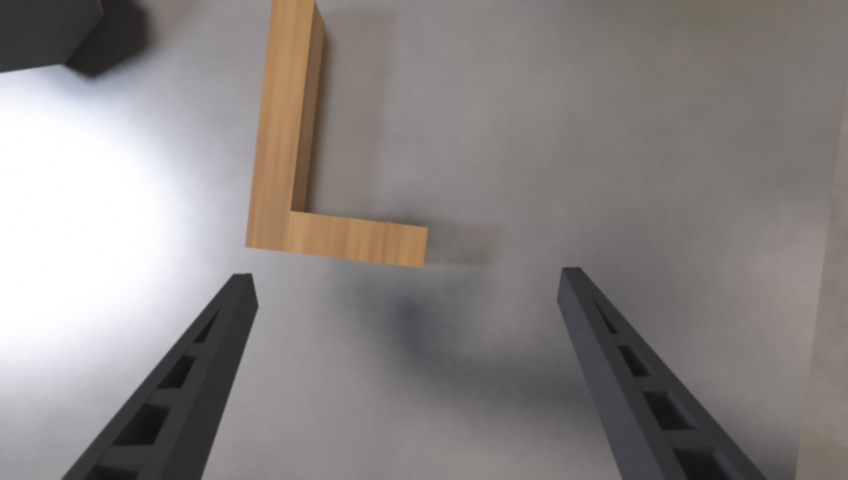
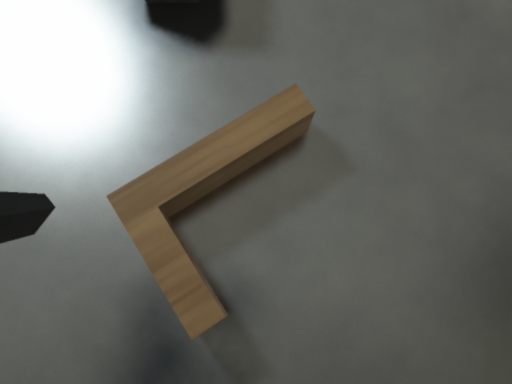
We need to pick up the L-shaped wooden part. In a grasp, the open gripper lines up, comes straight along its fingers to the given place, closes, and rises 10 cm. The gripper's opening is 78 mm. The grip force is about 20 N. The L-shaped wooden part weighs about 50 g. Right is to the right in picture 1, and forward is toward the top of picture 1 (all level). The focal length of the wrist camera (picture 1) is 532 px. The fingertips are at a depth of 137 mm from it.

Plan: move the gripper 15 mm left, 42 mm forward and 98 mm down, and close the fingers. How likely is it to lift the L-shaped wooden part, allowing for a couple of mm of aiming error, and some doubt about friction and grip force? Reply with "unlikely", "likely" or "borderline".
unlikely

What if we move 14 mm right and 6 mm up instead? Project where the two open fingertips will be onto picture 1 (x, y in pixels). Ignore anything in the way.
(304, 293) and (620, 286)

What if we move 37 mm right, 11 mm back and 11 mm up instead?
(399, 341) and (722, 333)
